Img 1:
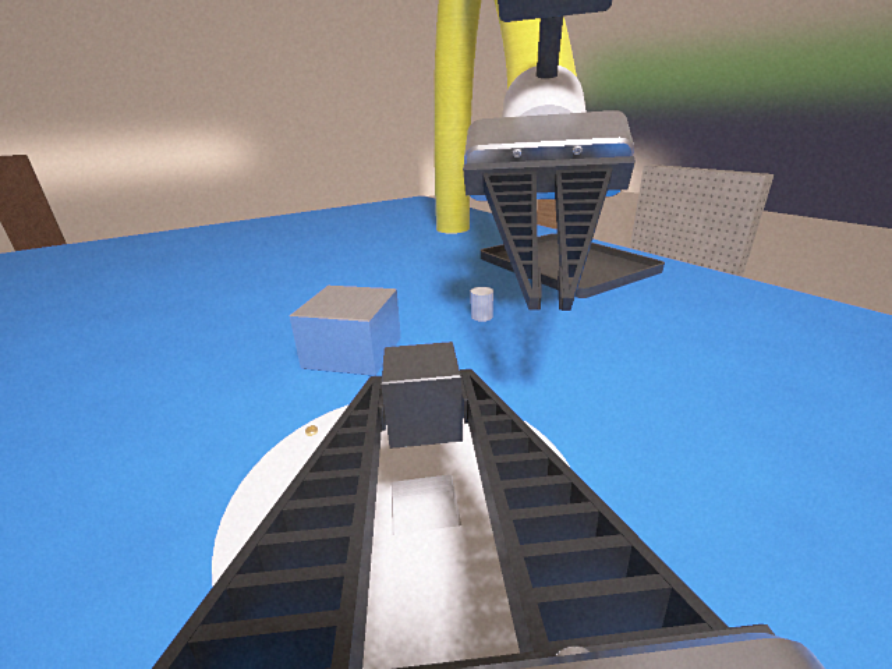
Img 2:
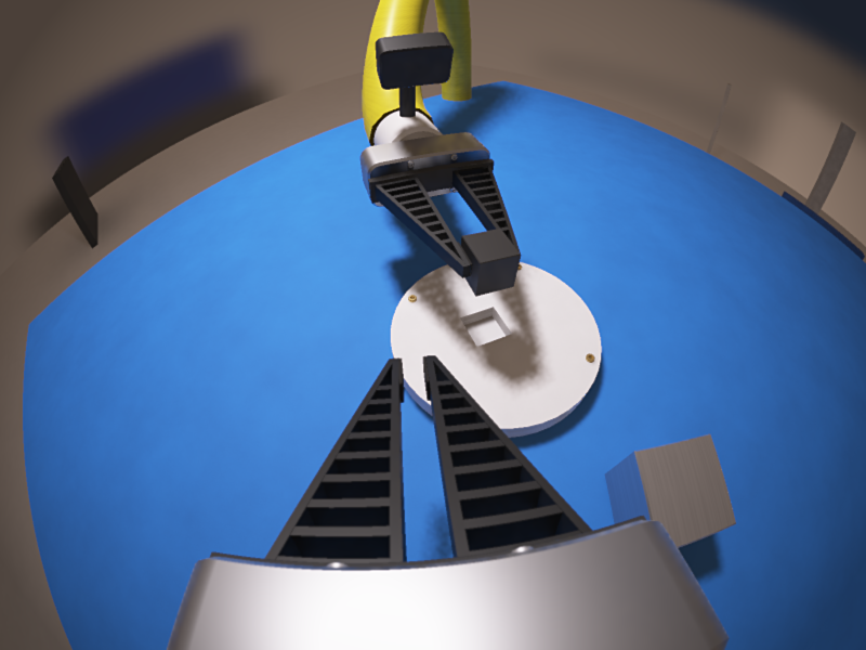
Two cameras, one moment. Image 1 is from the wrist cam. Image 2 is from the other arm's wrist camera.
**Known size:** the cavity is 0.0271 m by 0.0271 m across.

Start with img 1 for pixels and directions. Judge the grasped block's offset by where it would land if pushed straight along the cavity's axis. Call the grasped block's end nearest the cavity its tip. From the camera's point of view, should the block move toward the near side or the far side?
Toward the far side.
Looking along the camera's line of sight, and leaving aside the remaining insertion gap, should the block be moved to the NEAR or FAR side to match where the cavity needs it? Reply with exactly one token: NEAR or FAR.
FAR
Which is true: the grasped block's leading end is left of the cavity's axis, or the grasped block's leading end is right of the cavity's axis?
right
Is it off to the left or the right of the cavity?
right
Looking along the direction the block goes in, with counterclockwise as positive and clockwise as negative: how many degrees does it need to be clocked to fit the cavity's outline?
3°
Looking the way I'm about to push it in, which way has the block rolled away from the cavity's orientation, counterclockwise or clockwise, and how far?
Clockwise, 3°.
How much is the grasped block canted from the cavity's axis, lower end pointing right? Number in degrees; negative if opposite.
1
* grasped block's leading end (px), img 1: (425, 423)
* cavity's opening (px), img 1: (424, 502)
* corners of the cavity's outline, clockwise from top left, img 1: (390, 482), (451, 474), (461, 525), (392, 535)
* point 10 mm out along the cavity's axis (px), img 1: (422, 485)
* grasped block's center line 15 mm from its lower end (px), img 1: (422, 388)
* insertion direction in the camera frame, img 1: [0.03, 0.89, 0.46]
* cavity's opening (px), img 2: (485, 325)
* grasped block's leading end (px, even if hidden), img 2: (486, 277)
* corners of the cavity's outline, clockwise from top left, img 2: (459, 317), (493, 306), (512, 333), (477, 346)
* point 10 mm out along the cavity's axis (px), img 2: (487, 316)
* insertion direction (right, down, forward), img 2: [0.02, 0.64, 0.77]
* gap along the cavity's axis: 43.6 mm
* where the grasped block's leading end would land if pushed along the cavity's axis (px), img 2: (480, 323)
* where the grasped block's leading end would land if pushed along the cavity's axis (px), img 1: (430, 507)
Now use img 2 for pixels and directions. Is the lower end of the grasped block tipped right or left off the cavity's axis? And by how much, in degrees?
2 deg left
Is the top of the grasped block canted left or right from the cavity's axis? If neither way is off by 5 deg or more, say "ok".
ok
